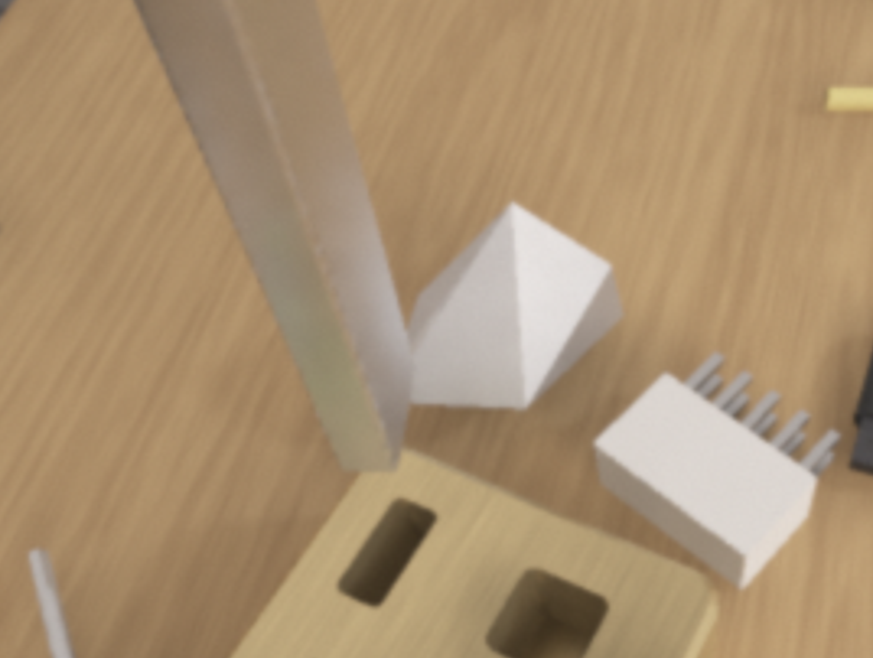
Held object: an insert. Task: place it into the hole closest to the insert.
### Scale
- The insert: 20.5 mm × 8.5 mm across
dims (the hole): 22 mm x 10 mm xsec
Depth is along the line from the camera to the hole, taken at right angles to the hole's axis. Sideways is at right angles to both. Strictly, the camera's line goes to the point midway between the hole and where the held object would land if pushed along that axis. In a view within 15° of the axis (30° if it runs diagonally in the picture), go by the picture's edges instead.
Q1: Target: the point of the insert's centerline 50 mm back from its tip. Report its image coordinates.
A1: [279, 127]

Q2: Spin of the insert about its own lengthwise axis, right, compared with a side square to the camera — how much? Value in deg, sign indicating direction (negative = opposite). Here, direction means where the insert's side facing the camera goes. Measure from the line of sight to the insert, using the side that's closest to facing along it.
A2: -23

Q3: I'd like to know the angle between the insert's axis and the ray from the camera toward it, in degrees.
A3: 38°

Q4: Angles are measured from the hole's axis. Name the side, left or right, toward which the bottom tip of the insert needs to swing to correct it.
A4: right

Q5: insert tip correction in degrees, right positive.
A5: 5

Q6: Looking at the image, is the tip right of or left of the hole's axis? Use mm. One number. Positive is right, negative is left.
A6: 9.9

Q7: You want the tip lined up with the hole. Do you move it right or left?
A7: Left

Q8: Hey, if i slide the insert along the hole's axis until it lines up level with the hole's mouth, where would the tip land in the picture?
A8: [440, 533]

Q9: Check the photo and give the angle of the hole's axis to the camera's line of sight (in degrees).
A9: 31°

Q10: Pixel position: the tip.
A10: [379, 419]

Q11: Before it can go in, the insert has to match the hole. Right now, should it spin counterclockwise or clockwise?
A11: clockwise

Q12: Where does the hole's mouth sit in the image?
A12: [387, 551]

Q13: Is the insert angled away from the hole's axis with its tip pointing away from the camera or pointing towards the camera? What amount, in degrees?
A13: 0°

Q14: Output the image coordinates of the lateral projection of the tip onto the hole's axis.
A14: [313, 439]
